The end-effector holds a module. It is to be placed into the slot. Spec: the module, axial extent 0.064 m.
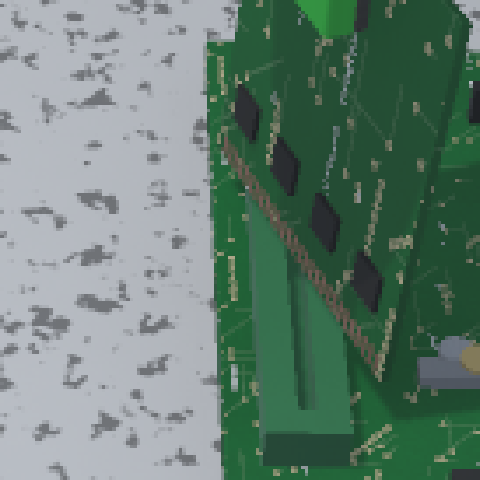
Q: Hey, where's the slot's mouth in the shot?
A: (296, 271)
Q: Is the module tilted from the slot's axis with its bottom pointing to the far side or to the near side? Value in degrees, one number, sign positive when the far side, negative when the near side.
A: -2.3
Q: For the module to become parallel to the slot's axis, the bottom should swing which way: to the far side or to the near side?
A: Far side
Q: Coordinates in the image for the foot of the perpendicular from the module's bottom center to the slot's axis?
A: (297, 265)
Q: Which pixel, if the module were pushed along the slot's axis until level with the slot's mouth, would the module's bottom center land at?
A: (298, 264)
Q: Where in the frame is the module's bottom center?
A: (298, 258)
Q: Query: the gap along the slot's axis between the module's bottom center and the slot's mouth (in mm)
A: 1.2 mm
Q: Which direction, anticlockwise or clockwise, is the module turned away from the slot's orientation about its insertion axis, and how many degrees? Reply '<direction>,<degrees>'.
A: anticlockwise,22.3
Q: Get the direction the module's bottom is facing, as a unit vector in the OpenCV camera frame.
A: [-0.17, 0.76, 0.63]
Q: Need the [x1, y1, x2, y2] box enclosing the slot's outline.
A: [277, 148, 317, 409]
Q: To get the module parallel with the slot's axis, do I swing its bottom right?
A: Yes
